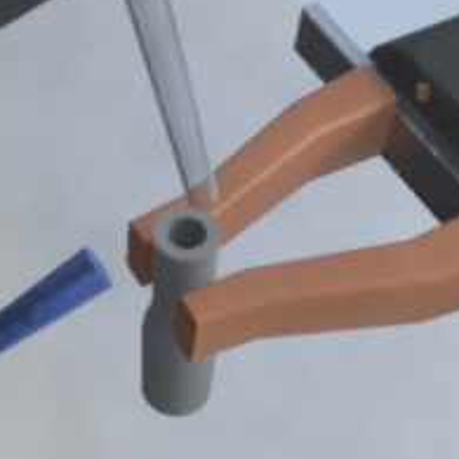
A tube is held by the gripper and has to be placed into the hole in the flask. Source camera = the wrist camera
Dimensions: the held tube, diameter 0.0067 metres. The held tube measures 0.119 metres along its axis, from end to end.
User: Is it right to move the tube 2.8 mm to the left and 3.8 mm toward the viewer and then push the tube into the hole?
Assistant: Not yet. That move goes the wrong way. Swing the tube's tail end 8.1° to the right and 17.0° away from the viewer, pivoting on its leading end. Shift the tube 2.8 mm to the left and 3.8 mm away from the viewer. Then push it straight in.
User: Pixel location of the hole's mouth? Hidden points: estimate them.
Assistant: (187, 233)
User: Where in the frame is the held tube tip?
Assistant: (202, 196)
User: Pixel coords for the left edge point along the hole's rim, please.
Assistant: (166, 231)
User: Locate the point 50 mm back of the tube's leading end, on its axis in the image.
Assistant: (172, 87)
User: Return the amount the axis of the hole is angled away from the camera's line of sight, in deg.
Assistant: 36.8°
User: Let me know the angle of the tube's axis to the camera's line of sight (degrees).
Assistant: 23.1°
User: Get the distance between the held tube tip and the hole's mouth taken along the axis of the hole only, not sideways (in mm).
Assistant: 18.8 mm
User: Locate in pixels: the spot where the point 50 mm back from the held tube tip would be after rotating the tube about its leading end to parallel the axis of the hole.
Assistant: (218, 21)
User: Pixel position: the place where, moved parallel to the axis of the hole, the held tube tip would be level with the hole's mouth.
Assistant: (198, 247)
